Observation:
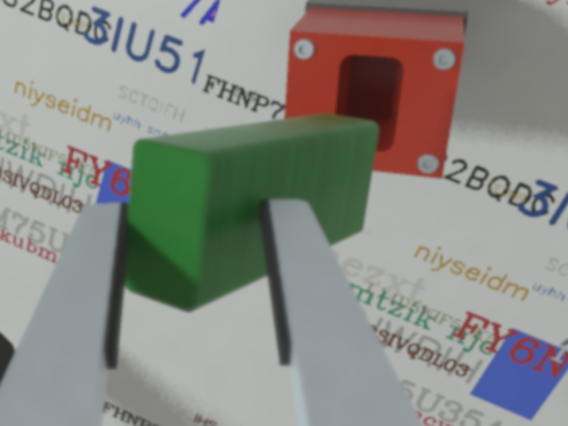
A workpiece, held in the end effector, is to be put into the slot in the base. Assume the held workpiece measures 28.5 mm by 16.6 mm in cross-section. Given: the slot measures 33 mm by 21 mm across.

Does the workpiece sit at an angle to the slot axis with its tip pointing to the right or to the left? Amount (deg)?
Right, 20°
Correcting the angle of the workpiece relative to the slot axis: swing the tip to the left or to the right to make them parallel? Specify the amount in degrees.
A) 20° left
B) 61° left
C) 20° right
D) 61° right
A
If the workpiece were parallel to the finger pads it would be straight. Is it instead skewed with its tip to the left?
No
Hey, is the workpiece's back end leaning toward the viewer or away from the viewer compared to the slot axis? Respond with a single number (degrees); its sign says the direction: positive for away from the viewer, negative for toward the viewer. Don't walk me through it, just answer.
-8
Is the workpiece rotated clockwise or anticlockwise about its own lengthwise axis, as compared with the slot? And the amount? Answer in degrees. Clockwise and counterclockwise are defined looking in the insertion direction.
0°
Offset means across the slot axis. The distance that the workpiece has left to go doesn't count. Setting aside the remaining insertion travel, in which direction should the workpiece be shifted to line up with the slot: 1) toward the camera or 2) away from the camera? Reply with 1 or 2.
2
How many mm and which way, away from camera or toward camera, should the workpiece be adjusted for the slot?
4.3 mm away from the camera.
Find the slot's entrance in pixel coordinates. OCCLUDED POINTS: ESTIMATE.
(367, 104)
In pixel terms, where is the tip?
(340, 173)
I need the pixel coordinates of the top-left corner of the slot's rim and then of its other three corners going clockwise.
(340, 53), (405, 58), (392, 153), (331, 146)
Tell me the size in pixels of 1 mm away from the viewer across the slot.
2.9
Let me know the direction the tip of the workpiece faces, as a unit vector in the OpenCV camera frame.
[0.57, -0.18, 0.80]
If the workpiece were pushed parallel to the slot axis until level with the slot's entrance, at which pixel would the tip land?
(368, 91)
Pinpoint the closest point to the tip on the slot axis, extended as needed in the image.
(339, 189)
